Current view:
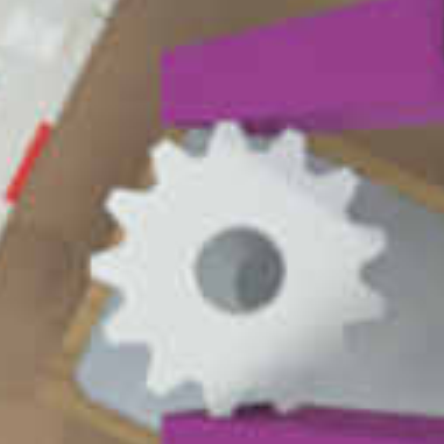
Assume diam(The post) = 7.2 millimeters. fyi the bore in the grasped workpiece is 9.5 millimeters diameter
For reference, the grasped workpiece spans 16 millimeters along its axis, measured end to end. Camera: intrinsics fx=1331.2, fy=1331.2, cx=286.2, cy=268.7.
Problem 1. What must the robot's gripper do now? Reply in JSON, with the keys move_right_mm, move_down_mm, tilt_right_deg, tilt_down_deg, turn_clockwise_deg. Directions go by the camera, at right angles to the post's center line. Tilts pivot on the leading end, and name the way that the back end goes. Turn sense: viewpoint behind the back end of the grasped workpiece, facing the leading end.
{"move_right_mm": 2.7, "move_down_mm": 1.8, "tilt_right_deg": -2, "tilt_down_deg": 0, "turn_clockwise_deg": 0}
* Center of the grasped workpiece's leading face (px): [239, 269]
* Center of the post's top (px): [264, 284]
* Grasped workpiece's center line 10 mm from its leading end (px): [240, 269]
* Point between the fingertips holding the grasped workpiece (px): [218, 269]
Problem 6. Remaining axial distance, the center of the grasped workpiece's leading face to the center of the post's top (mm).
Unclear from nearly end-on: about 2 to 19 mm. A look from the side would settle it.
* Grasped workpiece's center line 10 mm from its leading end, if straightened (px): [236, 269]
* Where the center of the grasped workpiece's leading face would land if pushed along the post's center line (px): [241, 269]
